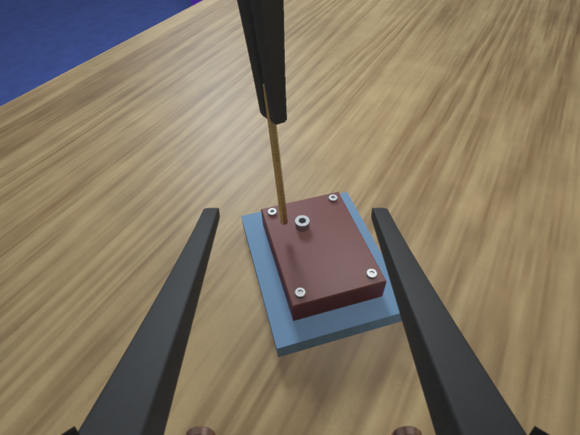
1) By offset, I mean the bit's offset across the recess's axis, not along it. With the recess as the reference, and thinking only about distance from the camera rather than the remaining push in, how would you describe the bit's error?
Closer to the camera than the target

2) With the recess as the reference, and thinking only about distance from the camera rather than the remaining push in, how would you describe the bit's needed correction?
Further from the camera

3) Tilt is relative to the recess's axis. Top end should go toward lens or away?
toward

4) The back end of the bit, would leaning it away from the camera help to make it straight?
No

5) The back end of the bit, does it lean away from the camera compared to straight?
Yes

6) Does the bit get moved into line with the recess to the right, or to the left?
right

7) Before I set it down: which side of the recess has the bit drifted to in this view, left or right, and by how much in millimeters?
Left, 9.6 millimeters

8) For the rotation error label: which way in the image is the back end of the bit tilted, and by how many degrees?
Left, 3°

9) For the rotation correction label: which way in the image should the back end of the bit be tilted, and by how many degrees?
Right, 3°
